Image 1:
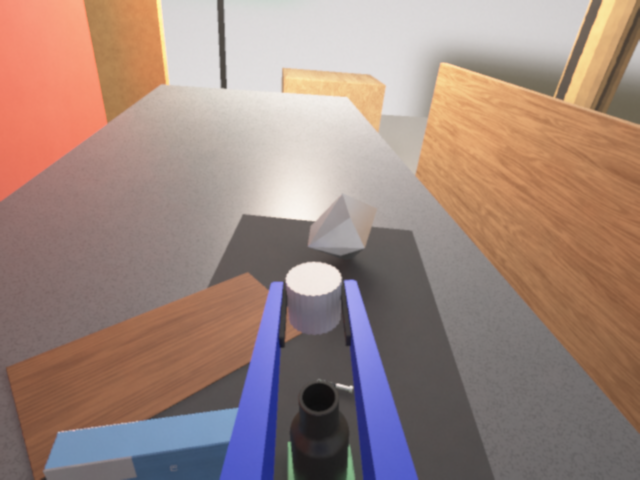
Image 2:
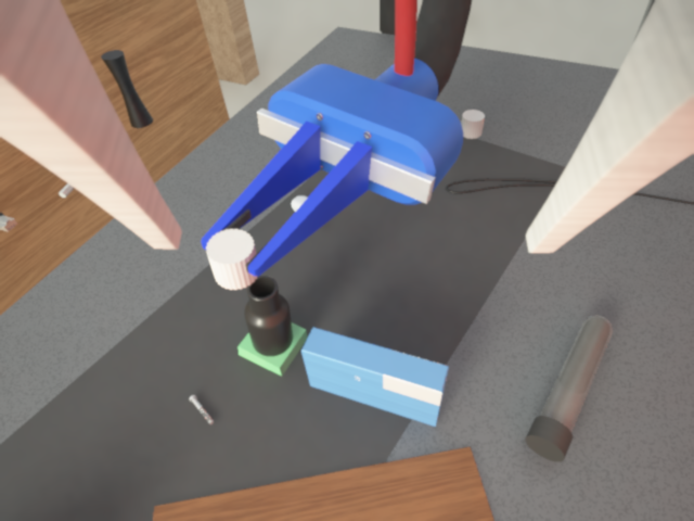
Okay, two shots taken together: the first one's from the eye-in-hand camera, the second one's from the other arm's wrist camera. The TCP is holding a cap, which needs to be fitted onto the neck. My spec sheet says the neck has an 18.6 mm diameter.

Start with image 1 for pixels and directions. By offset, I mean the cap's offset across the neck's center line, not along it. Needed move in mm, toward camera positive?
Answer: 16.1 mm

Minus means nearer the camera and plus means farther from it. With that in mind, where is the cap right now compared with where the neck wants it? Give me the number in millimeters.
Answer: +16.1 mm

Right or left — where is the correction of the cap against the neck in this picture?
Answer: Right
